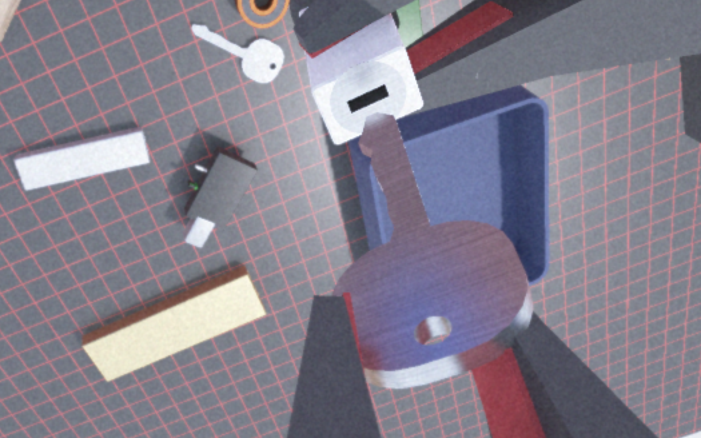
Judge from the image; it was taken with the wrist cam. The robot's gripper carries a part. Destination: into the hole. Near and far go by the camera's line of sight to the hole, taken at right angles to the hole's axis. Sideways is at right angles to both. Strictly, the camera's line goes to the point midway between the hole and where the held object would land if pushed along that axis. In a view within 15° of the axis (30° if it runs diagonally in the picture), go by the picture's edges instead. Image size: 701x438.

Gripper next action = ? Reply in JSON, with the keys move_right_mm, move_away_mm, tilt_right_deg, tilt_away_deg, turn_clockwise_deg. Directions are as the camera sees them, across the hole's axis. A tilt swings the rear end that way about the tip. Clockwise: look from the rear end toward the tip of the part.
{"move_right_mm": 0.0, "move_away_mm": 0.0, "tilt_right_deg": 0, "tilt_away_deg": 0, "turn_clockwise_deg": 0}
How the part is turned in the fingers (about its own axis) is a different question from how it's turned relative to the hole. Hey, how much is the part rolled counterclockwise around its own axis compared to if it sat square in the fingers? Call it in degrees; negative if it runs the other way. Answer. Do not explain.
30
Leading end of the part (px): [373, 120]
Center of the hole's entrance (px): [367, 98]
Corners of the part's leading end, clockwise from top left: [365, 117], [377, 112], [381, 122], [370, 127]
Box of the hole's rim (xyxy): [346, 83, 389, 113]
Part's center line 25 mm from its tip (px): [400, 212]
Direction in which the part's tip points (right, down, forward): [0.01, -0.71, 0.70]
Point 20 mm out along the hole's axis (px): [386, 163]
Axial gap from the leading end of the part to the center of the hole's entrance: 7.1 mm
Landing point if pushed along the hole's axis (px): [367, 98]
